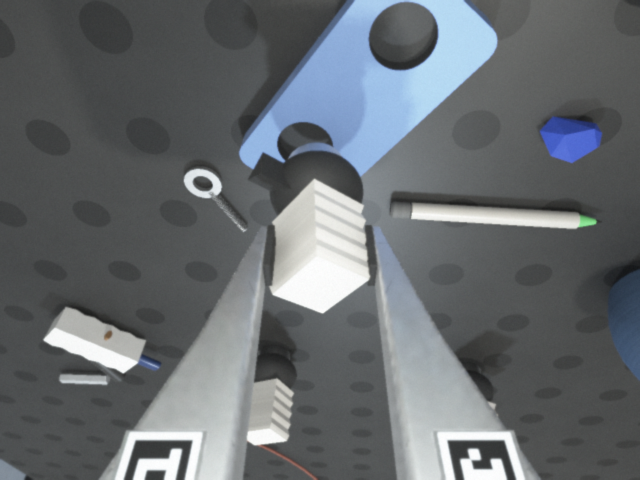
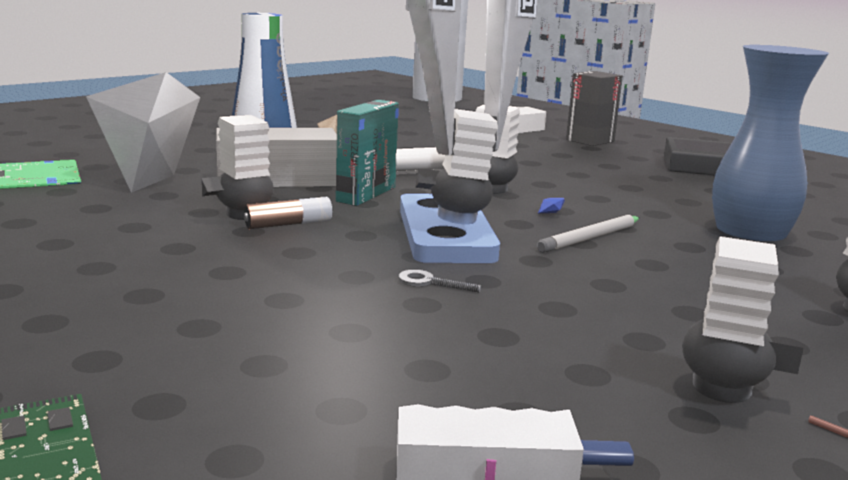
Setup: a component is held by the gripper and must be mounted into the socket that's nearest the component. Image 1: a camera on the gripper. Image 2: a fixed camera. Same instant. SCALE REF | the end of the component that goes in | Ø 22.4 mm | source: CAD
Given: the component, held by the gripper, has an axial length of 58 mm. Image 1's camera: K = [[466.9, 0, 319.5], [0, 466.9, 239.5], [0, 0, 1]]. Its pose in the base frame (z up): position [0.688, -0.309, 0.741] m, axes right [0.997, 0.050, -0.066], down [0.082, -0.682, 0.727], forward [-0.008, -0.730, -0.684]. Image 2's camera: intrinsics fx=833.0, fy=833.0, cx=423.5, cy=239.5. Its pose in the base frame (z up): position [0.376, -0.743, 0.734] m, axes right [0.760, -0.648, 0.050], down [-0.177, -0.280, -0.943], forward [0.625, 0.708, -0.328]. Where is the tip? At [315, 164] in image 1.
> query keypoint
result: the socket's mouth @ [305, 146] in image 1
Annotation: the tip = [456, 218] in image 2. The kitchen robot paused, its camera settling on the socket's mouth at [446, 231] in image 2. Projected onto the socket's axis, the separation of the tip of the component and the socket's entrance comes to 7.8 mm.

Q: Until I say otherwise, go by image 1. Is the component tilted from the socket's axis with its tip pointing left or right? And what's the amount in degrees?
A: left, 6 degrees
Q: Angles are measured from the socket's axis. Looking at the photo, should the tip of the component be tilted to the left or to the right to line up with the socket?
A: To the right.
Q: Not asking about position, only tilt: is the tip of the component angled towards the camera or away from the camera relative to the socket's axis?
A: towards
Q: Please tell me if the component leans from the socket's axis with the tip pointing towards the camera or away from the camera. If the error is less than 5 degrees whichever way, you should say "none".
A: none
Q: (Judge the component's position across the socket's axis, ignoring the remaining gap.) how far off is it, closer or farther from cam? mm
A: farther, 2.0 mm
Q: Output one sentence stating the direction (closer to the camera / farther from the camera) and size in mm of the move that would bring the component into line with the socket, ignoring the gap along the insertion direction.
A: Move it 2.0 mm closer to the camera.
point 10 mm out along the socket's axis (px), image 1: [302, 161]
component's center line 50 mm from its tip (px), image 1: [319, 266]
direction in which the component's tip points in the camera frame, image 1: [-0.03, -0.76, 0.65]
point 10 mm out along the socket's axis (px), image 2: [447, 214]
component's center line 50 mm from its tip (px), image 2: [472, 130]
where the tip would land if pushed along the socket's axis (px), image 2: [455, 231]
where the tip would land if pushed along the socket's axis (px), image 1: [316, 152]
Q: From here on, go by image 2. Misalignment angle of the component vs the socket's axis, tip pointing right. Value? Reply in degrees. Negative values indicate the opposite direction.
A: -6
